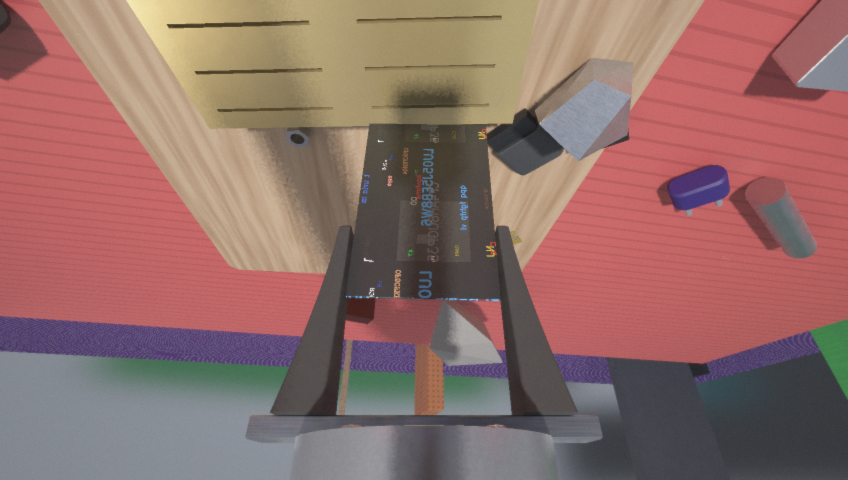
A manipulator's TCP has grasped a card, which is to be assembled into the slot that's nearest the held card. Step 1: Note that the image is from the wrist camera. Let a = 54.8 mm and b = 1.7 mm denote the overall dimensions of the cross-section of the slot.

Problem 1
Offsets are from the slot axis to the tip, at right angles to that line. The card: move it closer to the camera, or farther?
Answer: Closer
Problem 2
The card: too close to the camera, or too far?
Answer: Too far
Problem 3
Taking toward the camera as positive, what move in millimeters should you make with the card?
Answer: 4.8 mm
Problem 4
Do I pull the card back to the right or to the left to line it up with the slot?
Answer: right
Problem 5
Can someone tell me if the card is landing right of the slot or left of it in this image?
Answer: It's landing left of it.
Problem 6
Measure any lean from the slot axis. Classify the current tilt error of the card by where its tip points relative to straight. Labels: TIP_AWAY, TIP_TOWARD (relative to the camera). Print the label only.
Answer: TIP_TOWARD
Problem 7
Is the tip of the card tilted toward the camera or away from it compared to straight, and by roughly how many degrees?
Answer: Toward the camera, 1.9°
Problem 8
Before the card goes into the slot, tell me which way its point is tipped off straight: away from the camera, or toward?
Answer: Toward
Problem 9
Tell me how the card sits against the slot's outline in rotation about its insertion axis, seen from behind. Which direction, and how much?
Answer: Clockwise, 1.6 degrees
